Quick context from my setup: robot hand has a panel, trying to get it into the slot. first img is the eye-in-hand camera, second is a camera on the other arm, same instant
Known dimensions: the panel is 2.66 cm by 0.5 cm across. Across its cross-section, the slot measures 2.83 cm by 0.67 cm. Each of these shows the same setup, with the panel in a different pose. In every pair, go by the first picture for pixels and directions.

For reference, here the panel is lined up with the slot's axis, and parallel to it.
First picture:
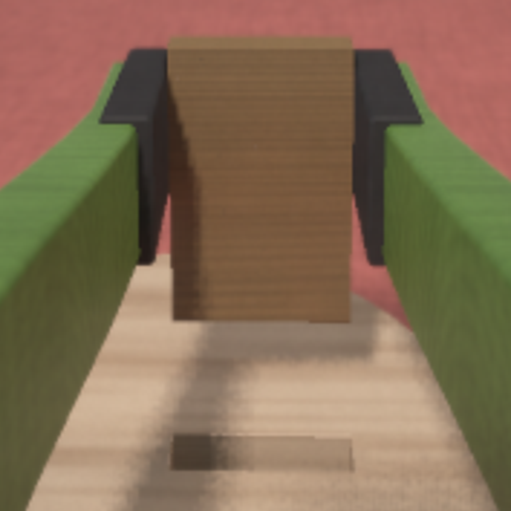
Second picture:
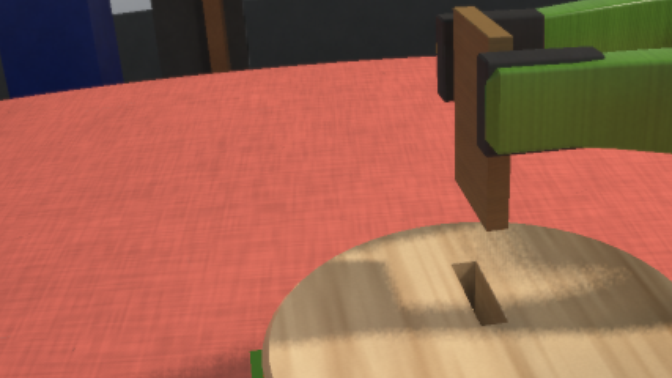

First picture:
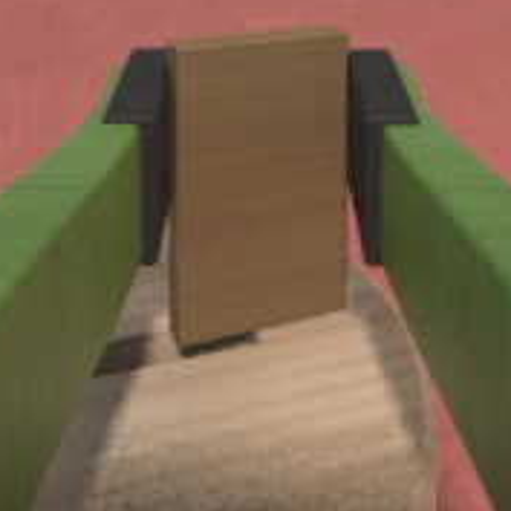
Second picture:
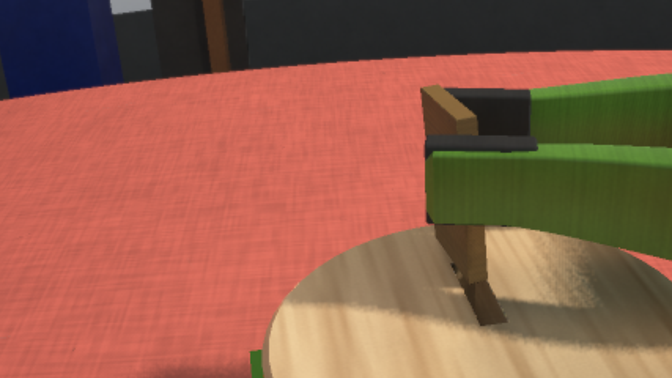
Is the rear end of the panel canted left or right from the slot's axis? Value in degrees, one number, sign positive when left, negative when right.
-0.6
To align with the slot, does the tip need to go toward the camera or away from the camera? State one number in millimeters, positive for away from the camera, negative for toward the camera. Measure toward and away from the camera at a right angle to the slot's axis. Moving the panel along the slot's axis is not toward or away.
-4.0
